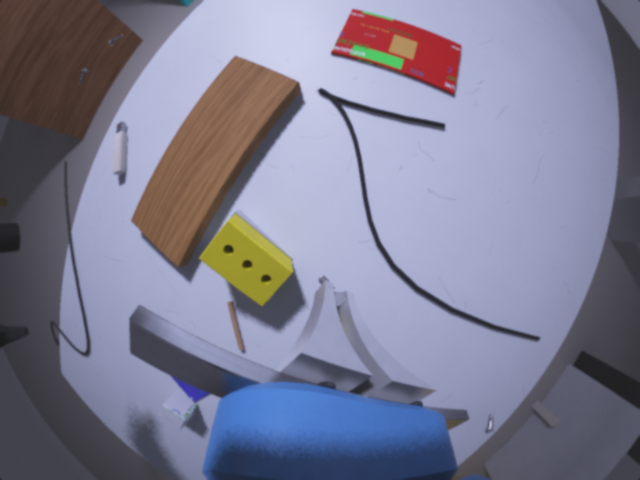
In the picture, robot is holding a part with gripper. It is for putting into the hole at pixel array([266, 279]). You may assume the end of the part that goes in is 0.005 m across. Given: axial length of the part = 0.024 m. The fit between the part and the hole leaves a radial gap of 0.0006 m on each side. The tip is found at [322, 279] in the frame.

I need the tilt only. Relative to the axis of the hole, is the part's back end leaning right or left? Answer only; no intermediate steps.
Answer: right
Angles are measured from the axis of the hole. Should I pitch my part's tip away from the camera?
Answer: Yes.
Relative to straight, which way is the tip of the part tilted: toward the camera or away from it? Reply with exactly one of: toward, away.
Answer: toward
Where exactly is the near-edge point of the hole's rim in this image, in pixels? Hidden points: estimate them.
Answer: [265, 274]
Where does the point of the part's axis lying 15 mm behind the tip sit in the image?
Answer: [331, 291]
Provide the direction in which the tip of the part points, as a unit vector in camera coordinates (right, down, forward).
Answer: [-0.29, -0.27, 0.92]
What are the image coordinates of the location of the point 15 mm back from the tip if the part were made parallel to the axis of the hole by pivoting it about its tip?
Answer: [327, 291]
